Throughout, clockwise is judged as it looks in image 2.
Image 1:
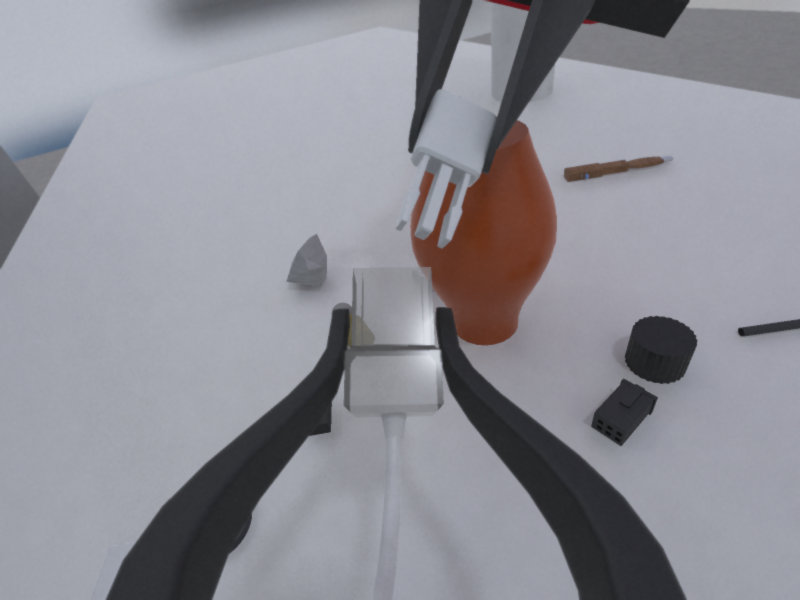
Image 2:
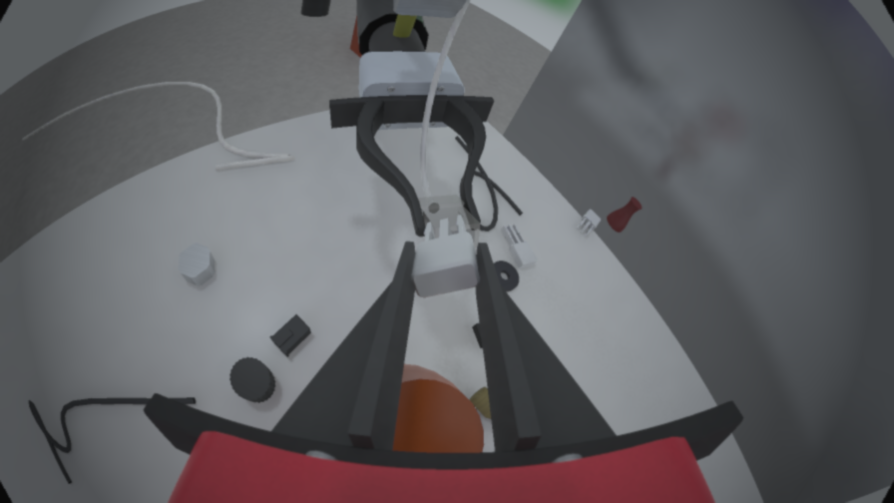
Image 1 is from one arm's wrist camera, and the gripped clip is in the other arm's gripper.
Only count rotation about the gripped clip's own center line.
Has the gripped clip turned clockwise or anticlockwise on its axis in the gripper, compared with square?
anticlockwise

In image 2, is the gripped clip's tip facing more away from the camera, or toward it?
away
